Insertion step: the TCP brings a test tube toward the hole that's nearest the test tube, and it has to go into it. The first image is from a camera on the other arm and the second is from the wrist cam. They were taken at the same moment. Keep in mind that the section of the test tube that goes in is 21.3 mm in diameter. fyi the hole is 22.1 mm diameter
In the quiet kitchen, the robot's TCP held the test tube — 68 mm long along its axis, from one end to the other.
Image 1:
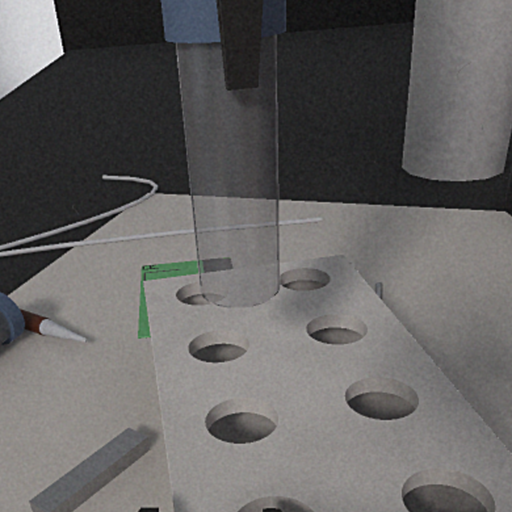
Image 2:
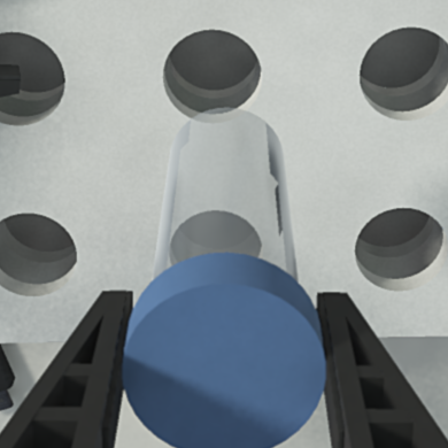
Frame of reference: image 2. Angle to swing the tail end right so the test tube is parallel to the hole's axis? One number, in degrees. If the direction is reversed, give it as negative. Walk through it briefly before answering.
Tip at (226, 159)
50 mm back along its center line: (225, 298)
If it were straight, that would be at (225, 298)
The difference has a component of 0.0 px right
At about 7.06 px/mm, that's 0.0 / 7.06 = 0.0 mm
Its tail end leans asin(0.0 / 50) = 0° that way
=> 0

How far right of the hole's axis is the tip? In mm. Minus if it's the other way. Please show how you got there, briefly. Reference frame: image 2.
Tip at (226, 159), hole at (212, 77)
Gap along the axis ≈ 40.8 mm
Pushed straight in, it lands at (227, 86)
Its miss has a component of 15.5 px right
Scale that way ≈ 4.48 px/mm
Offset = 15.5 / 4.48 = 3.5 mm
=> 3.5

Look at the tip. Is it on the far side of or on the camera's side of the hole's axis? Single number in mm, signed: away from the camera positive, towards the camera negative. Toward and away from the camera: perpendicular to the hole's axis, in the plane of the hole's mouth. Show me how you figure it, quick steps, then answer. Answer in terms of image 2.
Image 2: tip at (226, 159), hole at (212, 77)
Image 1: tip at (240, 291), hole at (241, 419)
Let g be the gap along the axis, d the offset away from image 2's camera, and s the offset to the right in image 2
s ≈ 3.5 mm
In image 2 it looks 15.2 mm out along the axis: 0.32 g + 0.95 d - 0.02 s = 15.2
In image 1 it looks 34.3 mm out along the axis: 0.78 g + 0.06 d + 0.62 s = 34.3
Solving: g = 41.0 mm, d = 2.3 mm
=> 2.3

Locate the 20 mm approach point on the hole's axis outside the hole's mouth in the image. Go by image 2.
(210, 108)

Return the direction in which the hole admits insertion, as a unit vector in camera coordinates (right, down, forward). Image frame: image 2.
[-0.01, -0.32, 0.95]

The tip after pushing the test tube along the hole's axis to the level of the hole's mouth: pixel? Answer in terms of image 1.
(247, 411)

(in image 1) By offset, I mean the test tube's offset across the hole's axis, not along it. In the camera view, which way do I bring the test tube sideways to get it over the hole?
To the left

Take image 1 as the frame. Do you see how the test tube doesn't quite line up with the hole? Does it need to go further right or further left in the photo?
It needs to go further left.
